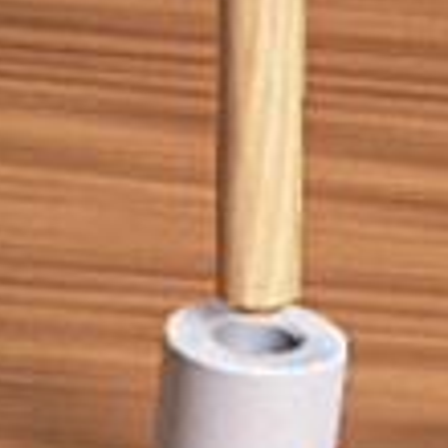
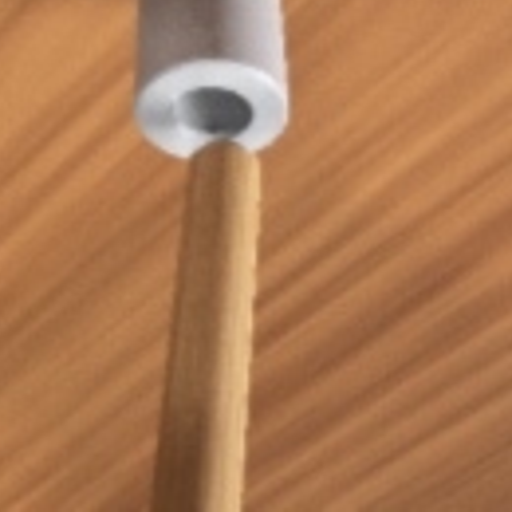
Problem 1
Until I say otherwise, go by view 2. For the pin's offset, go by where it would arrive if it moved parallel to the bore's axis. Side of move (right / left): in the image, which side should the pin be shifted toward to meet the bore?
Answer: Left
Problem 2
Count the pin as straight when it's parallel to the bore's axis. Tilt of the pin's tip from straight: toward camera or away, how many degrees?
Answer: Toward, 2.0°
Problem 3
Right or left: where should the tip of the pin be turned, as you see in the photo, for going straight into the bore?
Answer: left
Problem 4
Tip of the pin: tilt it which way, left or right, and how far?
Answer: 6.3° to the left
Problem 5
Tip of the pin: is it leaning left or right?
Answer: Right.
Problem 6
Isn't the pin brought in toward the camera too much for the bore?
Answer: No
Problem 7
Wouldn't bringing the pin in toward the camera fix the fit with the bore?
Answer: Yes
